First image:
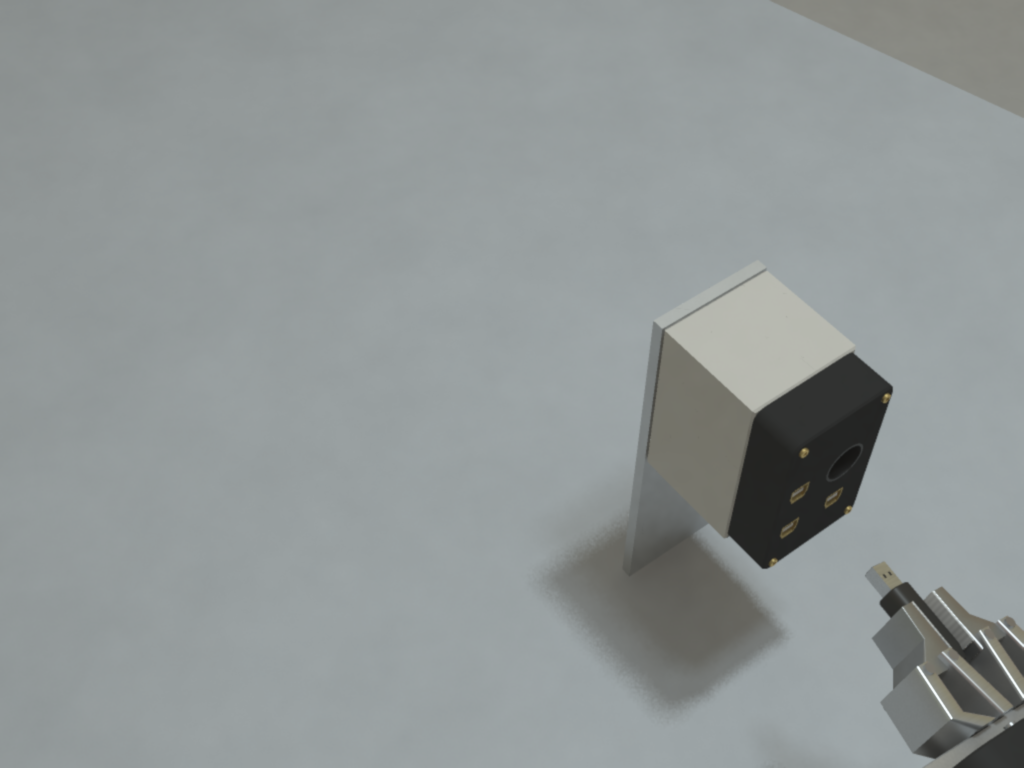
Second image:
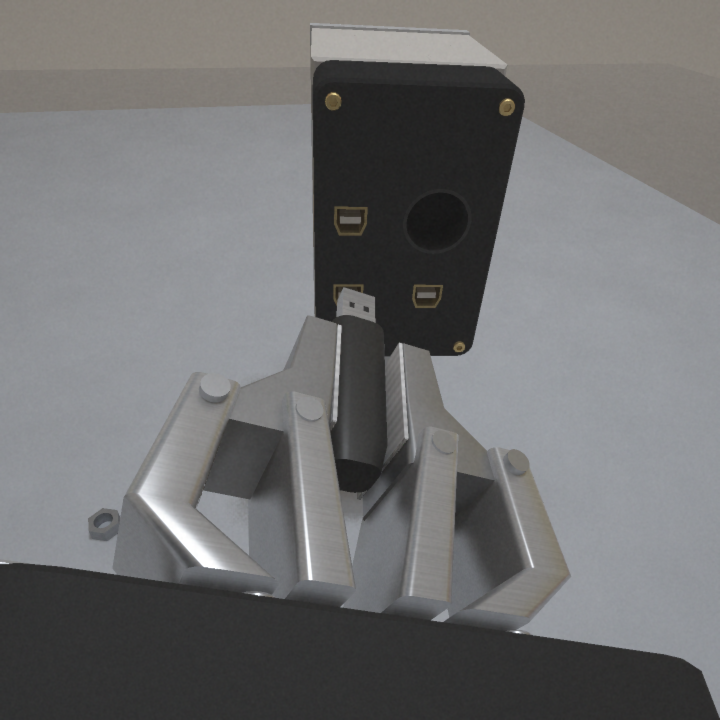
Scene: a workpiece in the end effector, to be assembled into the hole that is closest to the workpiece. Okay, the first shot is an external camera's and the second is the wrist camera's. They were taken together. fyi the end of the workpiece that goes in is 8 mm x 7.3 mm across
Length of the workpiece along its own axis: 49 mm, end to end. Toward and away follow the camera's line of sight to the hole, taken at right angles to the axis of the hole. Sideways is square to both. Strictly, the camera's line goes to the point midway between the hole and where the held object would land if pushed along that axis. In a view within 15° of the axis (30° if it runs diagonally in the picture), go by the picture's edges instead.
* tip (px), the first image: (873, 568)
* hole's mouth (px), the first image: (799, 493)
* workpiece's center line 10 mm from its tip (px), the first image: (889, 588)
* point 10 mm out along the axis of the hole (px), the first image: (815, 509)
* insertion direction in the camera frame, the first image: [-0.60, -0.62, 0.50]
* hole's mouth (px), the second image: (350, 221)
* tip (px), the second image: (353, 302)
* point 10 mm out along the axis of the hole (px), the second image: (352, 236)
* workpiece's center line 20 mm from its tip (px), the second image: (352, 361)
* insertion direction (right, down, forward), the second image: [-0.07, -0.63, 0.77]
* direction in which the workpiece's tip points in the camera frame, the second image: [0.00, -0.72, 0.69]
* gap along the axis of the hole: 44.4 mm
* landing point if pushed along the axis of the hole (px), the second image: (346, 223)
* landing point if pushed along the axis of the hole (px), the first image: (796, 496)

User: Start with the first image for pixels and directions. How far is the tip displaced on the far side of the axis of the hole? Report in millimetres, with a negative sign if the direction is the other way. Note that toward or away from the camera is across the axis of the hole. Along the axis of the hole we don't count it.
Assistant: -0.2

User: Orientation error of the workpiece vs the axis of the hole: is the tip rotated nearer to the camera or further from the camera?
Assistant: nearer

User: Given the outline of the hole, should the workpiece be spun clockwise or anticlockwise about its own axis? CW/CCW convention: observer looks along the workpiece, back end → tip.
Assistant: anticlockwise

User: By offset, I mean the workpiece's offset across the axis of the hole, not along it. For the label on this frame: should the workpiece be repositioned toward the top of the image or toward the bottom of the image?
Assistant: Top

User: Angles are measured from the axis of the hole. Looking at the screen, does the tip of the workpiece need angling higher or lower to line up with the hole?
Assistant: Lower

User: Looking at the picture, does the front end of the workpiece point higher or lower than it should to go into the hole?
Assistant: higher
